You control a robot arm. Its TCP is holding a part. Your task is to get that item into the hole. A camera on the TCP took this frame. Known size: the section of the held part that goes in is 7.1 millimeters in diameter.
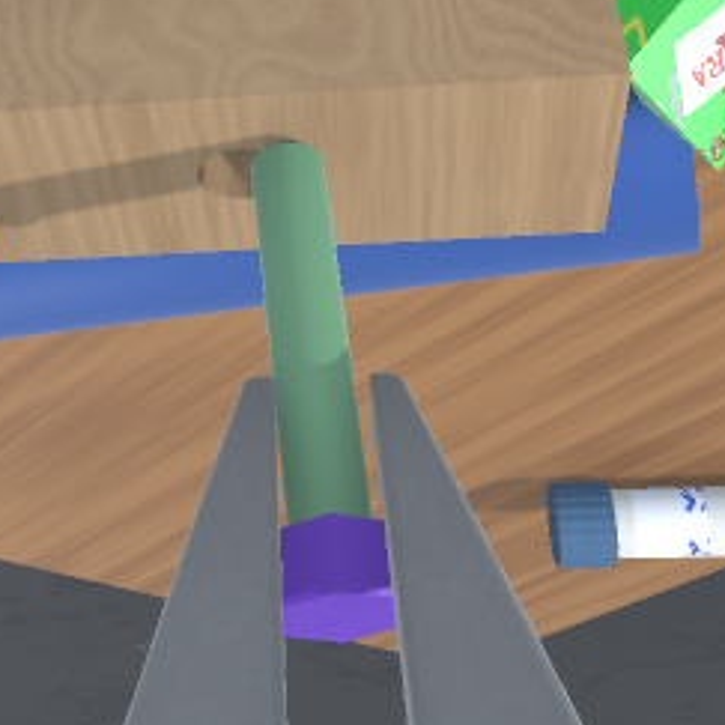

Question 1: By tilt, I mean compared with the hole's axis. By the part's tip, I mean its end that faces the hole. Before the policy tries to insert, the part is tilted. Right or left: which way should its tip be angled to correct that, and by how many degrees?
Right, 3 degrees
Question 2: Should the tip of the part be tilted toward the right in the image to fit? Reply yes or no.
yes
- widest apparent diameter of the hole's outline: 92 px
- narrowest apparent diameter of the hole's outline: 49 px
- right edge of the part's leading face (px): (310, 152)
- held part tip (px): (286, 154)
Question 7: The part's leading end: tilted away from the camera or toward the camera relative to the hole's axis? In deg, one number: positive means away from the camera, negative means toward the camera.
1
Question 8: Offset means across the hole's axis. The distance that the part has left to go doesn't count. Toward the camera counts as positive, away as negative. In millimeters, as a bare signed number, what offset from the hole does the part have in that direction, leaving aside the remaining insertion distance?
4
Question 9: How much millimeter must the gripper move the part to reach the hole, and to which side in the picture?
4 mm to the left
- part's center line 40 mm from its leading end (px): (335, 570)
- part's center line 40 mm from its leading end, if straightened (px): (307, 572)
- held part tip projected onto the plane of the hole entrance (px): (285, 151)
